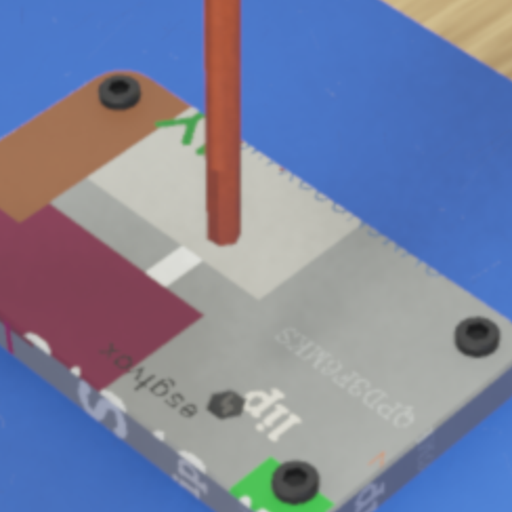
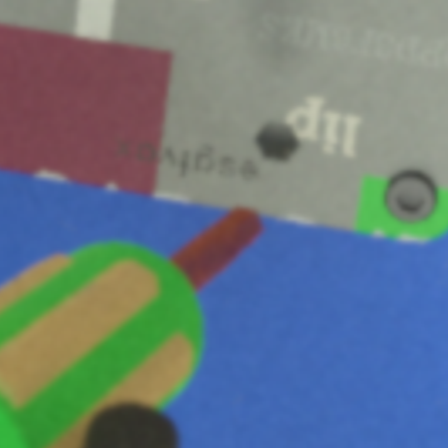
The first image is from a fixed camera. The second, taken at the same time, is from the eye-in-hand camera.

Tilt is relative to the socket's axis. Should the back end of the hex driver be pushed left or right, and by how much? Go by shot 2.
Right, 9°
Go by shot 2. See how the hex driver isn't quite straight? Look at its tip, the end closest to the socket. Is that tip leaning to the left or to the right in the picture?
Right
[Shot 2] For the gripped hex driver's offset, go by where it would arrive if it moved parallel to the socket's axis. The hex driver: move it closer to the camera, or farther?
Farther
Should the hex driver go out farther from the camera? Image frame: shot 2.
Yes
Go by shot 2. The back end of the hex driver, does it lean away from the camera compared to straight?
No
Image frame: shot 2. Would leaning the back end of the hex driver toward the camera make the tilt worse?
Yes
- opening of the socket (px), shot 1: (226, 403)
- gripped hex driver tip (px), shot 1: (223, 238)
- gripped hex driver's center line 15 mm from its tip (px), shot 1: (222, 121)
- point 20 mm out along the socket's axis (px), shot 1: (219, 284)
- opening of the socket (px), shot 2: (277, 141)
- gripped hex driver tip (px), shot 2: (244, 224)
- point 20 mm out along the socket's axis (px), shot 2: (252, 210)
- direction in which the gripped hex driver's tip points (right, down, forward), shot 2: [0.30, -0.13, 0.95]
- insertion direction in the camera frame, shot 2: [0.20, -0.32, 0.93]
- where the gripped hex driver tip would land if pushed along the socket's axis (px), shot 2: (278, 131)
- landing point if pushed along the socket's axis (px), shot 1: (233, 398)
